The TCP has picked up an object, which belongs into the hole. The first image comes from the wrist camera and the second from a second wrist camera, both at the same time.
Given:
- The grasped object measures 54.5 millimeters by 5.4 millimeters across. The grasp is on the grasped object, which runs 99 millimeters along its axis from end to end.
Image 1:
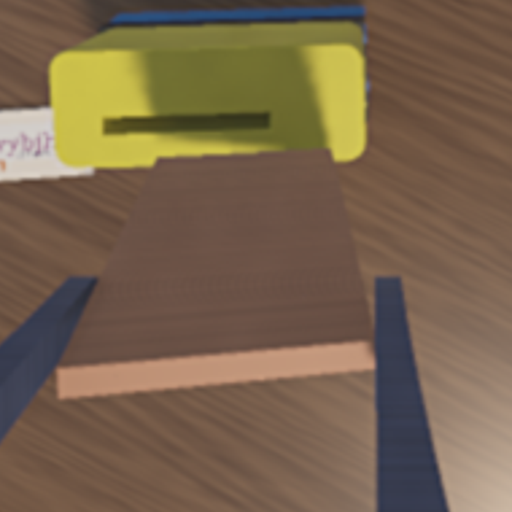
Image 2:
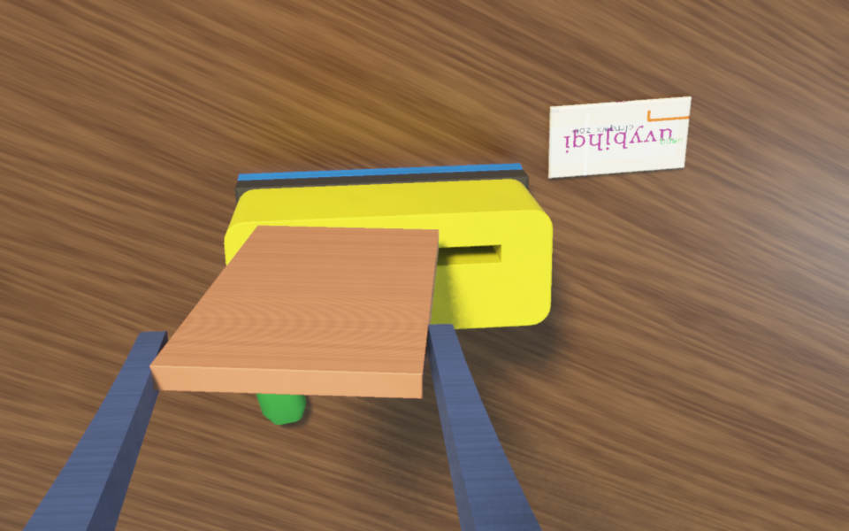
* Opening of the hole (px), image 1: (186, 123)
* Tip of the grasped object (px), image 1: (246, 160)
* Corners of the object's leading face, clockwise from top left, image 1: (157, 156), (331, 147), (331, 164), (157, 173)
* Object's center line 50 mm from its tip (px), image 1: (237, 234)
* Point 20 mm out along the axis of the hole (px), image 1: (168, 145)
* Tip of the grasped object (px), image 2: (348, 235)
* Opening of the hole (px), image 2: (414, 258)
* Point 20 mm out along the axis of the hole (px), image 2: (419, 279)
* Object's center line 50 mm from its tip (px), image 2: (323, 294)
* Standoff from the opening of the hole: 7 mm
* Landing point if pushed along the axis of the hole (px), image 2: (347, 229)
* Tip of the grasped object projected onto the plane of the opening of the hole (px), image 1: (249, 152)
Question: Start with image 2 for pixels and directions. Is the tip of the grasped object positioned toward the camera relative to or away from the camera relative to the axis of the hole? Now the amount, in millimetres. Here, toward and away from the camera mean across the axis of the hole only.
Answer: Toward, 12 mm
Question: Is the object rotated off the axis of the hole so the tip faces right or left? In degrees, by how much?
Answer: Right, 7.8°
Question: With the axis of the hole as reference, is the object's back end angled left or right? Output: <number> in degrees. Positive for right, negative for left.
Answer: -7.8
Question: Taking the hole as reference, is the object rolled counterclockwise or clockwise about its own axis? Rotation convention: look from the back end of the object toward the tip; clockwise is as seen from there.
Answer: Clockwise
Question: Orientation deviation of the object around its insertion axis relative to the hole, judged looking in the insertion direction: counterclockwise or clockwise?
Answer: clockwise
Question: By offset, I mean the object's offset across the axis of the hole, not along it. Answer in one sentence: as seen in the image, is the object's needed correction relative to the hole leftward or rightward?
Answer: Its needed correction is rightward.
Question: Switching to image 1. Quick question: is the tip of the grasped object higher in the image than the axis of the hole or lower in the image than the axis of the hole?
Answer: Lower
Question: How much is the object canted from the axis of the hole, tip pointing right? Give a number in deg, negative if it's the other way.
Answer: -7.9
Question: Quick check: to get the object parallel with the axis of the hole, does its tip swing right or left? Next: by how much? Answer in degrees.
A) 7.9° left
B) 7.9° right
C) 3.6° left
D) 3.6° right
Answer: B
